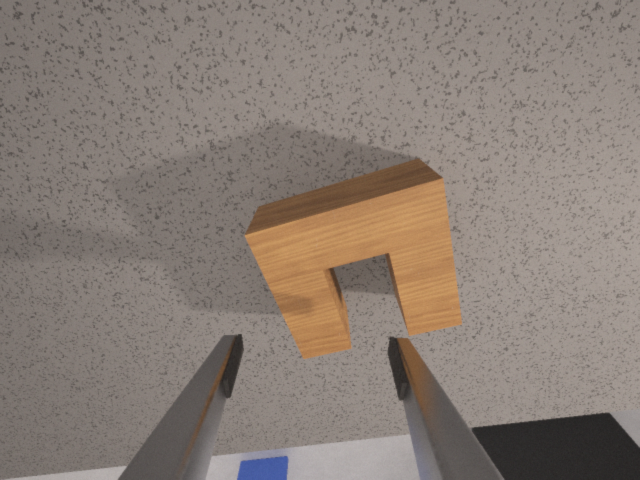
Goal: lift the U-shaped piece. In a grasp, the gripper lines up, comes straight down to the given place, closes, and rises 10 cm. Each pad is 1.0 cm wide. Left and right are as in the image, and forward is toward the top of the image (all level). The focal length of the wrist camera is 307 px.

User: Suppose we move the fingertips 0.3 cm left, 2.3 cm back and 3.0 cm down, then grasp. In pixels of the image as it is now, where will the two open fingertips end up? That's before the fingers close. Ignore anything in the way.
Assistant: (254, 330) and (367, 332)

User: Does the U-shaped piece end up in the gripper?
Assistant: Yes.
